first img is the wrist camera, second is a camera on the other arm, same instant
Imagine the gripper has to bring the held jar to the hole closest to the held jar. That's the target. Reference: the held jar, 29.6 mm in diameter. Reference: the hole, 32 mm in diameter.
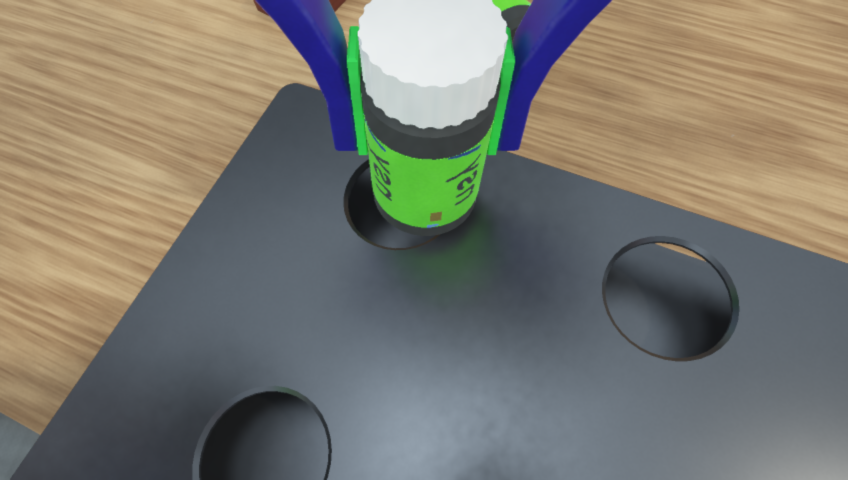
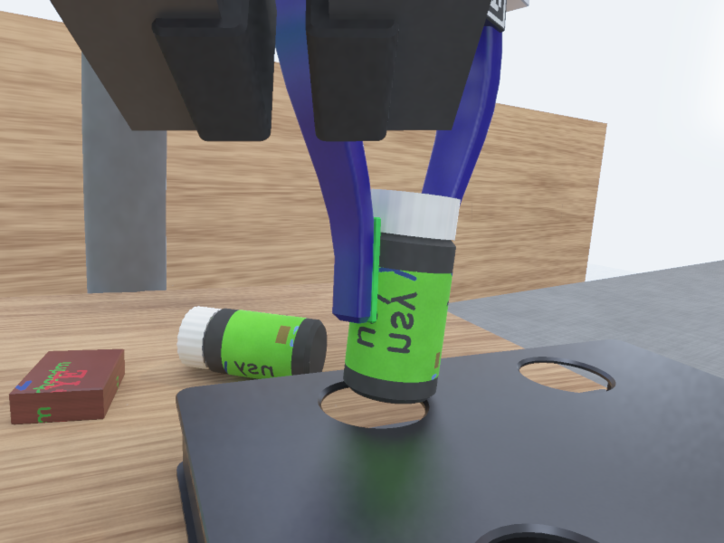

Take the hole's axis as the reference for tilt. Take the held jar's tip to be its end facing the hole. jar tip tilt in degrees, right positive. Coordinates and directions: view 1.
-6
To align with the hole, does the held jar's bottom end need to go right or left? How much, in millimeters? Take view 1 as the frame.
7.1 mm left
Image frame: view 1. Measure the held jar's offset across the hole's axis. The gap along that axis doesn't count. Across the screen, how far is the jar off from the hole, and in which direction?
7.1 mm to the right
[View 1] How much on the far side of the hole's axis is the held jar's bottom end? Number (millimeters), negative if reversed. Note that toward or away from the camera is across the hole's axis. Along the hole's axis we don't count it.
-1.4
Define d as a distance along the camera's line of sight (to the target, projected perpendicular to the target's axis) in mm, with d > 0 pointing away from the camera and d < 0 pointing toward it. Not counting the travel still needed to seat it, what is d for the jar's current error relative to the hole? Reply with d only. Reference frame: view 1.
-1.4
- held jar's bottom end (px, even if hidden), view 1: (425,192)
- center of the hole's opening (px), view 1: (400,196)
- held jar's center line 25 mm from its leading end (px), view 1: (427,142)
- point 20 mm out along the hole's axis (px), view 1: (391,159)
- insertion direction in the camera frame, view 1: [0.07, 0.42, 0.90]
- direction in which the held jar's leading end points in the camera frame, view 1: [-0.03, 0.43, 0.90]
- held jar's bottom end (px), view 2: (388,388)
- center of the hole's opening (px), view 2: (373,401)
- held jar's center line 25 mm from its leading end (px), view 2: (398,311)
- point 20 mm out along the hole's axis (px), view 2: (377,338)
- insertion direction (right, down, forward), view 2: [-0.06, 0.98, 0.19]
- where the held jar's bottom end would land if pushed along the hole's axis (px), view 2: (388,394)
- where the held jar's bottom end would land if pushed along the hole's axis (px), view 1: (425,196)
